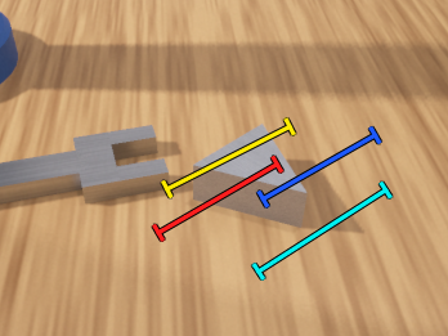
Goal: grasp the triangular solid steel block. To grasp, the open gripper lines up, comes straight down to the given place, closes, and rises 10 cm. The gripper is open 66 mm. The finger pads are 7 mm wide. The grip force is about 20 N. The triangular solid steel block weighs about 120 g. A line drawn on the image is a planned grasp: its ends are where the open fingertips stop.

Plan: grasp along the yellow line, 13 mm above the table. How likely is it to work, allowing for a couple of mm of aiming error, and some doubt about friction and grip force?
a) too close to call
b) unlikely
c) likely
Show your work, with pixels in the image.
Open fingertips: (167, 189) and (289, 126)
Way in: clear.
The fingers overlap it by 6 mm from their tips.
Width at the pads: 39 mm
Once gripped, the pads press on it head-on.
Weight: about 120 g
Center of mass: (252, 176), 12 mm horizontally from the middle of where it's gripped
The pads can hold that.
Answer: c
